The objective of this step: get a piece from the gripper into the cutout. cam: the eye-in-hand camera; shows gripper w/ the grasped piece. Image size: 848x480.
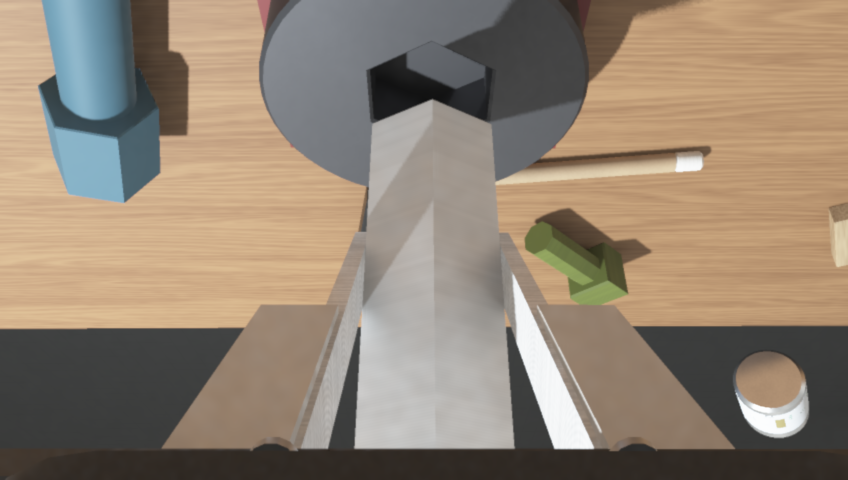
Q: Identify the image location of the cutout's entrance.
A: (430,97)
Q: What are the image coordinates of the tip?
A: (431,143)
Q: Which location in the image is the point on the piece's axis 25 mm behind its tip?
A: (431,211)
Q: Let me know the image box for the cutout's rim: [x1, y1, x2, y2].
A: [370, 47, 492, 140]
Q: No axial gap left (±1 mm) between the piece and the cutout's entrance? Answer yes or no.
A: No
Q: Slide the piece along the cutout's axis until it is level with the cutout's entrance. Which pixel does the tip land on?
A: (430,94)
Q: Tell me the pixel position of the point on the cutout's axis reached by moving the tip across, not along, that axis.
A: (431,146)
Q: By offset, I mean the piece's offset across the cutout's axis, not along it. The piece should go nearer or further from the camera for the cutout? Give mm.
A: Further, 1 mm.
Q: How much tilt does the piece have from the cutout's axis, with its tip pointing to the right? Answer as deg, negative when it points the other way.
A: +0.1
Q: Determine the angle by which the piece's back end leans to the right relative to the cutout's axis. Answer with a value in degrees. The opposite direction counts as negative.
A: -0.1
